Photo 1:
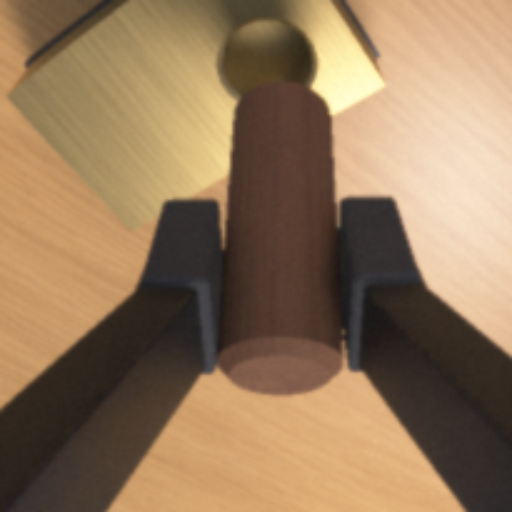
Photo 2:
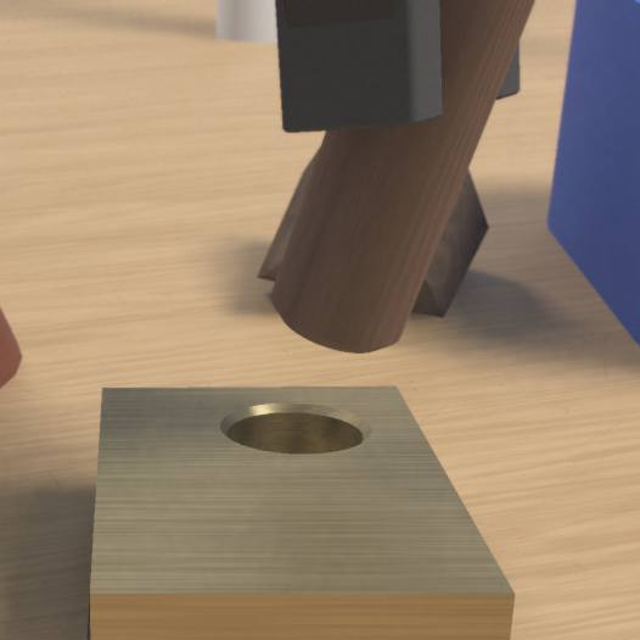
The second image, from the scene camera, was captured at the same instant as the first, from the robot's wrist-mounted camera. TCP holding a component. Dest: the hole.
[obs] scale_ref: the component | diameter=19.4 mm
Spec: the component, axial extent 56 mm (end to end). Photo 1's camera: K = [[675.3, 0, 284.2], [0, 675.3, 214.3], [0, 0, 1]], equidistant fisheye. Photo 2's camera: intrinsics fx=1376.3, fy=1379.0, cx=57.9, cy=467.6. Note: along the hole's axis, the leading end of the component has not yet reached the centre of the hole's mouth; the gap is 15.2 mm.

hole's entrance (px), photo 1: (267, 65)
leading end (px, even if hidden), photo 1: (282, 110)
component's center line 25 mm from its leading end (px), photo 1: (281, 211)
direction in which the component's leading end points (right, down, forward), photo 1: [0.00, -0.80, 0.60]
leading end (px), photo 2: (331, 326)
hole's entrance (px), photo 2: (295, 427)
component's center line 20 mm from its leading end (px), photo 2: (378, 197)
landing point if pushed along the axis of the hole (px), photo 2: (326, 425)
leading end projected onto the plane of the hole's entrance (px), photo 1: (282, 79)

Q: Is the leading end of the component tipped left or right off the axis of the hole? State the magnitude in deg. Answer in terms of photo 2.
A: 15.6° left

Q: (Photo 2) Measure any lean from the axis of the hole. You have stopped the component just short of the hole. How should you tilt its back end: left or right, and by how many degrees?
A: Left, 15.6°

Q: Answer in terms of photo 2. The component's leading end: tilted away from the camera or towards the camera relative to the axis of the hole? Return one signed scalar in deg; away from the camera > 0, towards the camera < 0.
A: 8.5

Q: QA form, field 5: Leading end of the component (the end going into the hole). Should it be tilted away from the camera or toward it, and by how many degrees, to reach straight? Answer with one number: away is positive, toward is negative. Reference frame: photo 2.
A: -8.5°

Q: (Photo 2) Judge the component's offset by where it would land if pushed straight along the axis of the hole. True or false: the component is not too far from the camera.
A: False
